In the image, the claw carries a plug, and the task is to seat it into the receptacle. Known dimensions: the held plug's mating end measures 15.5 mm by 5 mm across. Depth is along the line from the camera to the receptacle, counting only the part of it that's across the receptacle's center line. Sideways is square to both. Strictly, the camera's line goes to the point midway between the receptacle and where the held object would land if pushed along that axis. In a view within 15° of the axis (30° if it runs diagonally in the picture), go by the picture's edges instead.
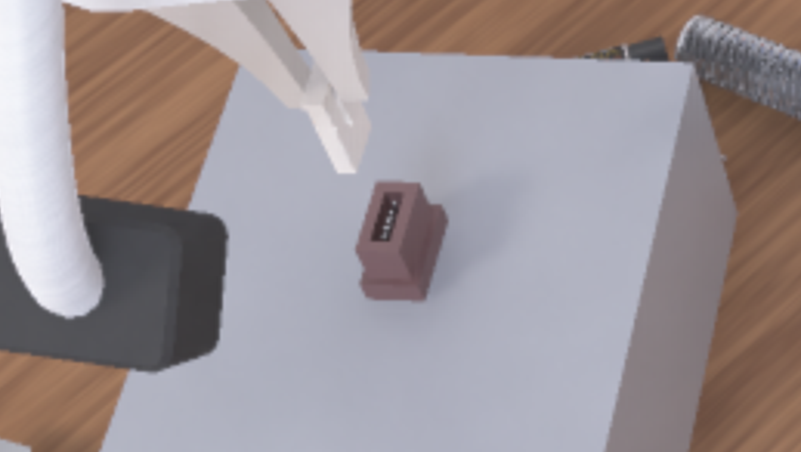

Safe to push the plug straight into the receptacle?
Yes. It's lined up and straight, so push it straight in.

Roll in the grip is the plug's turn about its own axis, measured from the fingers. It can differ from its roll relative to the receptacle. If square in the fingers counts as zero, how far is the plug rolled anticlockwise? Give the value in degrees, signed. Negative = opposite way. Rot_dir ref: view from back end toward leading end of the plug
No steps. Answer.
-11

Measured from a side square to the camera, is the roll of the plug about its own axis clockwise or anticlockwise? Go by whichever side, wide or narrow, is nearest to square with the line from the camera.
Clockwise

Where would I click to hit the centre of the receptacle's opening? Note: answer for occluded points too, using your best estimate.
x=387, y=216

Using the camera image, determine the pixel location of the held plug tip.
x=354, y=149

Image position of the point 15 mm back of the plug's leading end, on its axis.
x=337, y=113

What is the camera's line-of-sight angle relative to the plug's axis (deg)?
41

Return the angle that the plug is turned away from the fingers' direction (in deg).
10

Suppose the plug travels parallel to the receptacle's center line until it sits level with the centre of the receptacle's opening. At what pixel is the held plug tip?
x=387, y=216

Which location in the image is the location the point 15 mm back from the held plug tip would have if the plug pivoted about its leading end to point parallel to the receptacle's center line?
x=337, y=113
